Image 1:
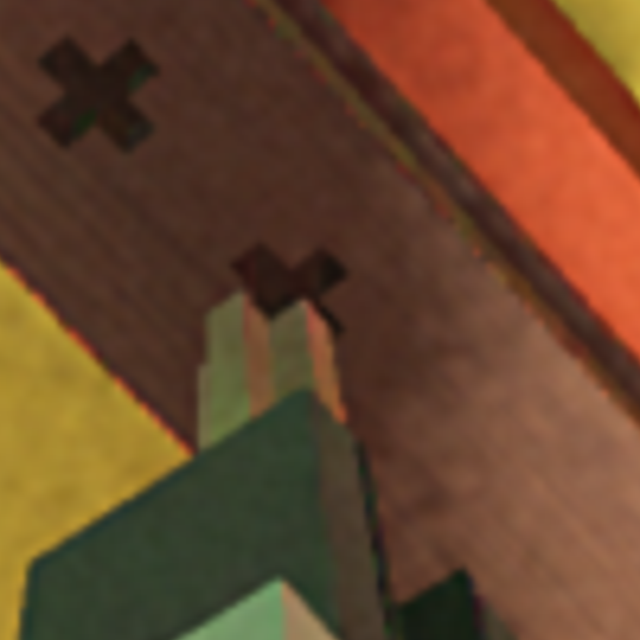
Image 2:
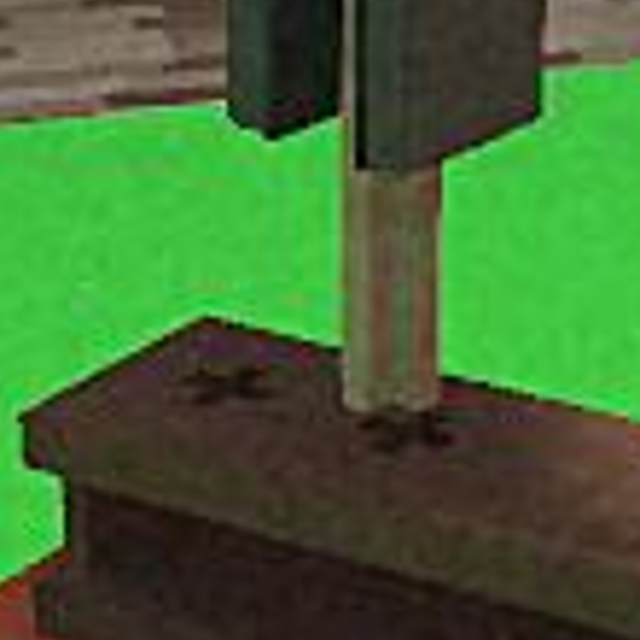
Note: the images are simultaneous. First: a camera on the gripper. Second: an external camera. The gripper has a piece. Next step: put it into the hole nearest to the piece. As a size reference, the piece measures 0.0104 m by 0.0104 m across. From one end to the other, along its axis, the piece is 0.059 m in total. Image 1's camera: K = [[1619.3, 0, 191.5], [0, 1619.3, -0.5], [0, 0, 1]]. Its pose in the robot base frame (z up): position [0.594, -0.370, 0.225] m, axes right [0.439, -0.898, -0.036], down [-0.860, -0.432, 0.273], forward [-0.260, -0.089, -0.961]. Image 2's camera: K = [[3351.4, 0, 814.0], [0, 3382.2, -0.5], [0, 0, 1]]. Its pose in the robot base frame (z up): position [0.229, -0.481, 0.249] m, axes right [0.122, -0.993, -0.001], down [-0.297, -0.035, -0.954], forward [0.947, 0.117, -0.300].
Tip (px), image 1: (263, 346)
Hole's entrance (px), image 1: (287, 298)
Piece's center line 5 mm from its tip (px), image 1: (265, 379)
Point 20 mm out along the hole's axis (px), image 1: (293, 424)
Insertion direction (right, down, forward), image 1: [0.04, -0.27, 0.96]
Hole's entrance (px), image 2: (407, 432)
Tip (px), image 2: (389, 394)
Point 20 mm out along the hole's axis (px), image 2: (400, 251)
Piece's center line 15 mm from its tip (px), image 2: (390, 258)
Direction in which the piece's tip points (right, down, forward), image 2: [-0.05, 0.95, 0.32]
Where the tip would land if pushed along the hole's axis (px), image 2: (391, 441)
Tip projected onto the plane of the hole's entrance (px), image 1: (262, 316)

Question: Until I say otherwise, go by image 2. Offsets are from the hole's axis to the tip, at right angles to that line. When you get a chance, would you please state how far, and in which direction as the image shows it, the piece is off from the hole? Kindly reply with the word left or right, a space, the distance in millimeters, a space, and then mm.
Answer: left 2 mm

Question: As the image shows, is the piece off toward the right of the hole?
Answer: No

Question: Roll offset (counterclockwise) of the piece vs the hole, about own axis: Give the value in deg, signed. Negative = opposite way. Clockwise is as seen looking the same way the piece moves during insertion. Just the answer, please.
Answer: -5.0

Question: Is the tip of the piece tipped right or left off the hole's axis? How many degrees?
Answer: 2.5° left

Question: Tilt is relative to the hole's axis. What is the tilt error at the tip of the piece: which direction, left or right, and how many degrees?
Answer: Left, 2.5°

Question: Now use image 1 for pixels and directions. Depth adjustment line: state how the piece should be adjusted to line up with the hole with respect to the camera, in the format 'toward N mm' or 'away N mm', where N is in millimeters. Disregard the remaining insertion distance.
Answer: toward 2 mm

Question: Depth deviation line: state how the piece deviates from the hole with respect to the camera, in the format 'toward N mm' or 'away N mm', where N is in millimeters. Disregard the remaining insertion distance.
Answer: away 2 mm
